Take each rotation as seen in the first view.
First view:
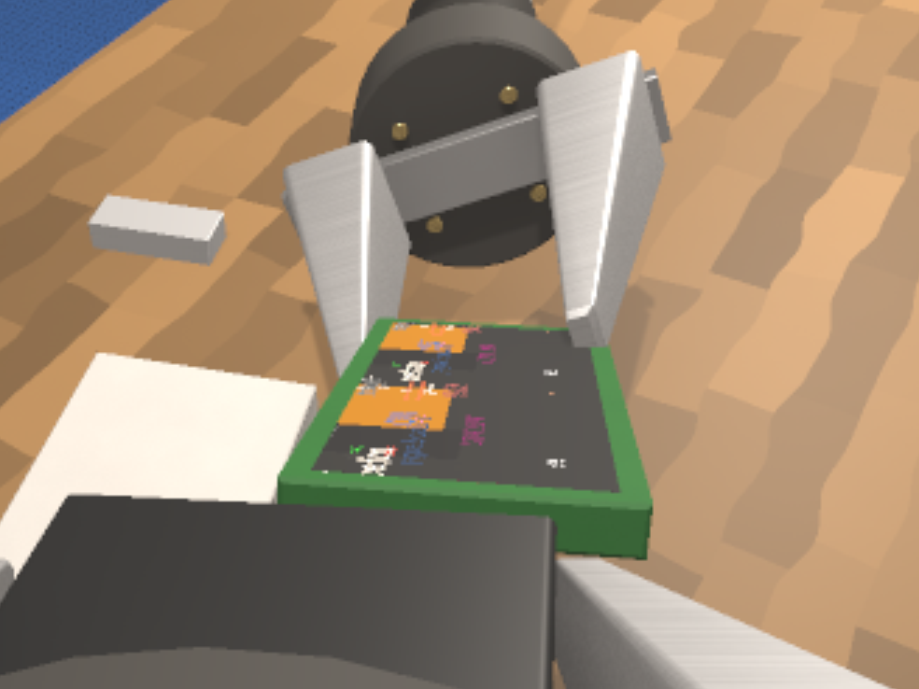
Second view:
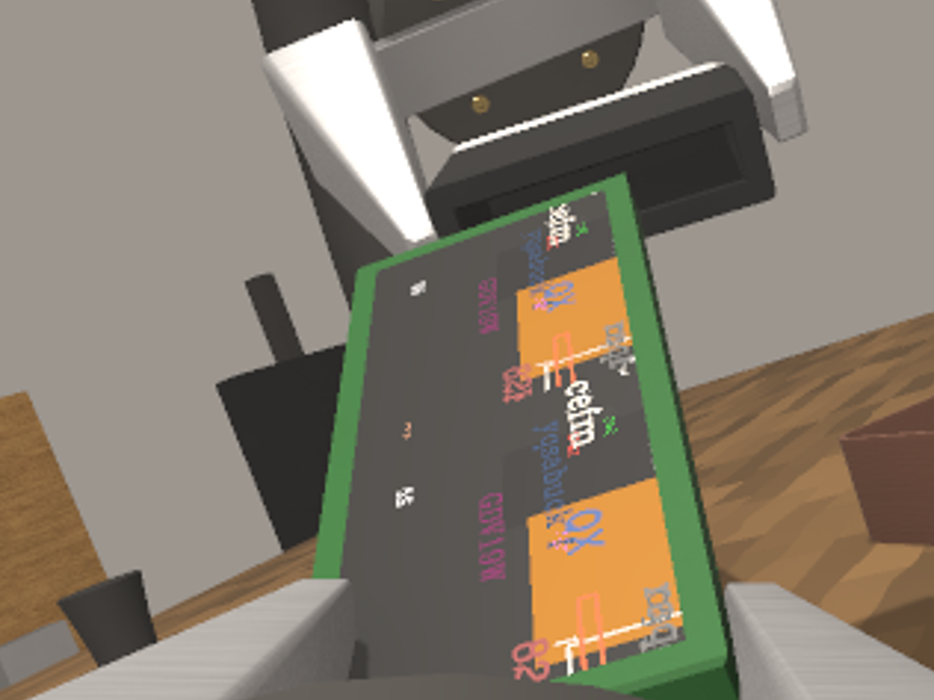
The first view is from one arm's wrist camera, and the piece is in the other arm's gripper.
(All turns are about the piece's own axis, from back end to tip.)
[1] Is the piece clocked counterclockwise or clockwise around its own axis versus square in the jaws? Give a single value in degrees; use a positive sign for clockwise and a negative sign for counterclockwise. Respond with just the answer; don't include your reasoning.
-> 19.6
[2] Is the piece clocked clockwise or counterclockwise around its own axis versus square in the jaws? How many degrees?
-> 19.6 degrees clockwise
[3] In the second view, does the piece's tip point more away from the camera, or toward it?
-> Away
